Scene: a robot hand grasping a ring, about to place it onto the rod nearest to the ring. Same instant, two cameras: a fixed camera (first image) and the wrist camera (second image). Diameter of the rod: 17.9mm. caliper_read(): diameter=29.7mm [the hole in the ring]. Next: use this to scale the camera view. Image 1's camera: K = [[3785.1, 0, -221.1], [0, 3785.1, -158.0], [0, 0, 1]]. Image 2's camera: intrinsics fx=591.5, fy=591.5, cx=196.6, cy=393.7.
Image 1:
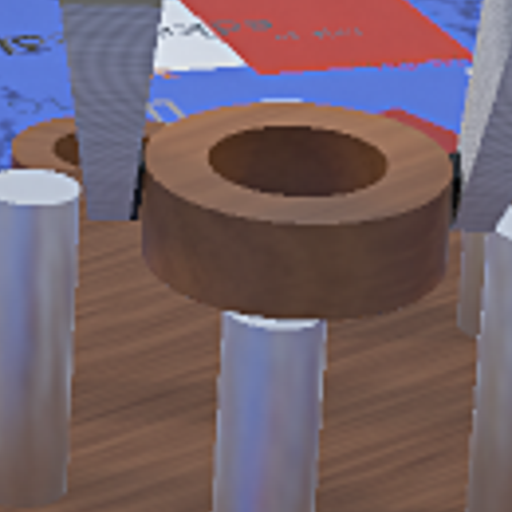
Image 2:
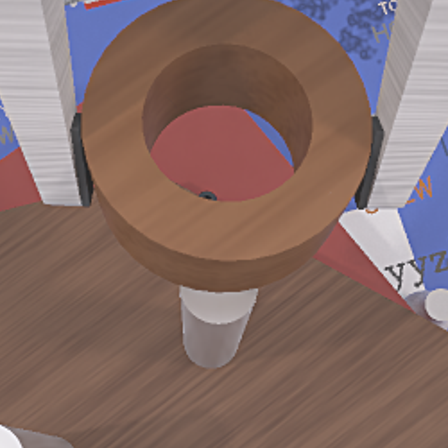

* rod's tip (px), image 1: (275, 307)
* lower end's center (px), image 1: (293, 255)
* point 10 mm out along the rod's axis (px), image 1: (278, 254)
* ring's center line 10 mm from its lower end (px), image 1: (296, 200)
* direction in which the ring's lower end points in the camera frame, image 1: [0.00, 0.95, 0.32]
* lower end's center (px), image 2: (220, 172)
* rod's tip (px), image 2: (218, 285)
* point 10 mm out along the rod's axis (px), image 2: (220, 271)
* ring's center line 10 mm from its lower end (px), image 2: (224, 144)
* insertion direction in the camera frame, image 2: [-0.01, 0.12, 0.99]
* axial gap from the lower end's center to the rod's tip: 17.5 mm
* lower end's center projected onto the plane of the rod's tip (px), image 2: (217, 209)
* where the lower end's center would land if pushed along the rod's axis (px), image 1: (287, 351)
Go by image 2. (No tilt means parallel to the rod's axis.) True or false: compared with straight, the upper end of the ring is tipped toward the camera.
False
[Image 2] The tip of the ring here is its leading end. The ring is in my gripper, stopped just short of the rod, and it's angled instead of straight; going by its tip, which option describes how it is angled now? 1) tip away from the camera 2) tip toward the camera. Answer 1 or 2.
2
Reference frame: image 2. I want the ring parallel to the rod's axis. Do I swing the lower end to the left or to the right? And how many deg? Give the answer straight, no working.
1.1° right
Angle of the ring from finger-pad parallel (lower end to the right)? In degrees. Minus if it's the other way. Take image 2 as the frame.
-1.3
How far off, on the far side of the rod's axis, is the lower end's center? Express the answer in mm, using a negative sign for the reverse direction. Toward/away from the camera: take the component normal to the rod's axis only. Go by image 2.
17.9
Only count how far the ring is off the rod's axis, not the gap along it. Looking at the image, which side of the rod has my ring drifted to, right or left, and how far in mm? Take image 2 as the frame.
Left, 2.3 mm
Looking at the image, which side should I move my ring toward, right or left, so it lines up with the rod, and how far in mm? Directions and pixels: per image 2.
Right, 2.3 mm
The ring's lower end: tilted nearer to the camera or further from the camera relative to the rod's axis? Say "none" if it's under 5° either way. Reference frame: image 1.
none
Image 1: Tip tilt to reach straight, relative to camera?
1.6° toward the camera.
